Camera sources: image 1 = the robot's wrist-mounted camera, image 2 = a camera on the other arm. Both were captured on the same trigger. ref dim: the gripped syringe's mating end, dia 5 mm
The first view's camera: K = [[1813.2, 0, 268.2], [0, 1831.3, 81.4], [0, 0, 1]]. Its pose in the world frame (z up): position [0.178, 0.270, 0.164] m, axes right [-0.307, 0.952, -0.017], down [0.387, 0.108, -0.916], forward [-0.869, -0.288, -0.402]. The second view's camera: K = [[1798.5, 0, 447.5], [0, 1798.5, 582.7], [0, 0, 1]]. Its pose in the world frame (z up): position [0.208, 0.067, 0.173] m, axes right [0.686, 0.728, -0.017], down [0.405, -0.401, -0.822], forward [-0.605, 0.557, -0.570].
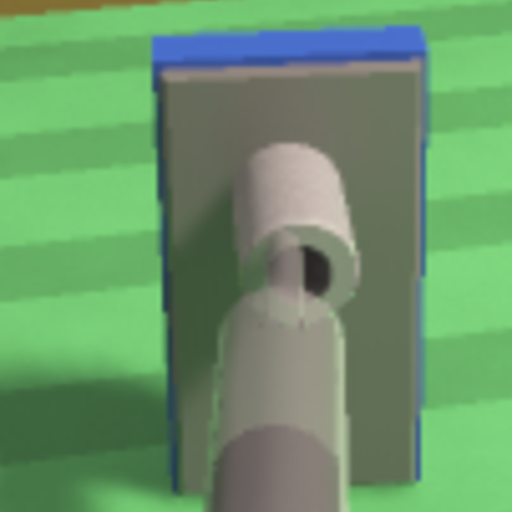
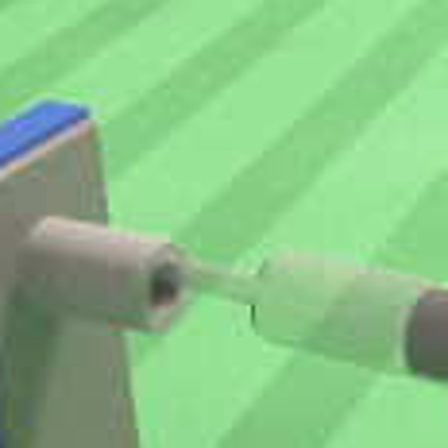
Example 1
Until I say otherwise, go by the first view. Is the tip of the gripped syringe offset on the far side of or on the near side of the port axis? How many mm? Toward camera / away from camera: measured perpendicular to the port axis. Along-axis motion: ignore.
4.8 mm to the near side
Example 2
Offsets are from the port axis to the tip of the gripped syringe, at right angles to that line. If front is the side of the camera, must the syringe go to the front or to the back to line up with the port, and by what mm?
To the back, 4.8 mm.
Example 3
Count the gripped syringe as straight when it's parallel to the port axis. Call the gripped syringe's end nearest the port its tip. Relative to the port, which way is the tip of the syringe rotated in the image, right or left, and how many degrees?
Right, 5 degrees
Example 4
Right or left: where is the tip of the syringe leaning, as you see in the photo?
right
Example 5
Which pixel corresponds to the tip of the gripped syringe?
(284, 245)
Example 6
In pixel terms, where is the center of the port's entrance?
(299, 274)
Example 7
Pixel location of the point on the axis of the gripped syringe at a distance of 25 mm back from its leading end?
(280, 353)
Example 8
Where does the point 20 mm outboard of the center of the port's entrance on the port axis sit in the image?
(313, 361)
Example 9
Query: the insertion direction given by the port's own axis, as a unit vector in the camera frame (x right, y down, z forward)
[-0.06, -0.40, 0.91]
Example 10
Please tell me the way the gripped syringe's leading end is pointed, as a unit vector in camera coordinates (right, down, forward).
[0.02, -0.40, 0.92]
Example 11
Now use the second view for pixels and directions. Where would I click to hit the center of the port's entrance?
(164, 287)
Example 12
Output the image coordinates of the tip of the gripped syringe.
(158, 265)
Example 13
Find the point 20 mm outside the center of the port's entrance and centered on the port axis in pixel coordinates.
(275, 309)
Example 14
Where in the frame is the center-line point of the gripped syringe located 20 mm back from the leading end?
(264, 291)
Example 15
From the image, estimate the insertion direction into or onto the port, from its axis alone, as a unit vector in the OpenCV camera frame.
[-0.91, -0.23, 0.36]
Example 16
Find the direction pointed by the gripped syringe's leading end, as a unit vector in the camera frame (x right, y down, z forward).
[-0.86, -0.27, 0.42]
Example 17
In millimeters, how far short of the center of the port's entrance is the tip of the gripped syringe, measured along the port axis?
0.6 mm
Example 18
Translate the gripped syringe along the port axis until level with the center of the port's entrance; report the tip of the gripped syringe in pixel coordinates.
(155, 265)
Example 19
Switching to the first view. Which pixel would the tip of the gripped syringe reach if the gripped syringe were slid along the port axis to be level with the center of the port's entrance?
(283, 242)
